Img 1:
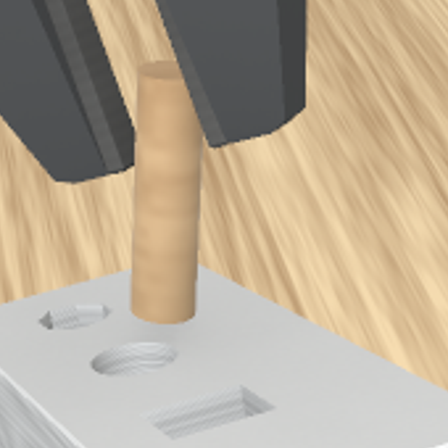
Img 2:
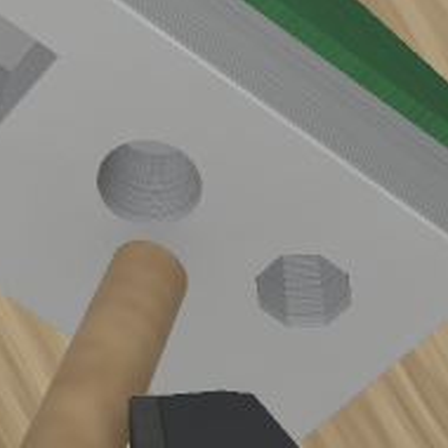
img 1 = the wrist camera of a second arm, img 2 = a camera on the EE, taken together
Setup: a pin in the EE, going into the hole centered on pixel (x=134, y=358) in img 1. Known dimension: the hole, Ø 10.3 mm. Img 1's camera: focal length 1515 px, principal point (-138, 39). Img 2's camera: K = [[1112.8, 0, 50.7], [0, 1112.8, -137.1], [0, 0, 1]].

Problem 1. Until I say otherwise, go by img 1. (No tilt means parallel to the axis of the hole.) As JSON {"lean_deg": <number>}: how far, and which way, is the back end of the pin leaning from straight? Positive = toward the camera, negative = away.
{"lean_deg": 7}

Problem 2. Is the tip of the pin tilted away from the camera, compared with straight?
Yes

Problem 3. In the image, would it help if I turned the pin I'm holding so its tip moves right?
Yes

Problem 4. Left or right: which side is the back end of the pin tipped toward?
Right

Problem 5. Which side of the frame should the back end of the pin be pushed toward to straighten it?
Left

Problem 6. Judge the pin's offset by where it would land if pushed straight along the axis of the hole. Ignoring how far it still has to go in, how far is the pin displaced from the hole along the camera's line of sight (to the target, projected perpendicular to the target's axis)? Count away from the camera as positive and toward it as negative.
+7.3 mm

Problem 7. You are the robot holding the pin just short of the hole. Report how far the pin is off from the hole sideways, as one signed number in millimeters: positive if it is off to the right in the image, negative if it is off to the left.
+4.4 mm

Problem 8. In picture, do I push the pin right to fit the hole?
No

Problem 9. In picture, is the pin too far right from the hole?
Yes
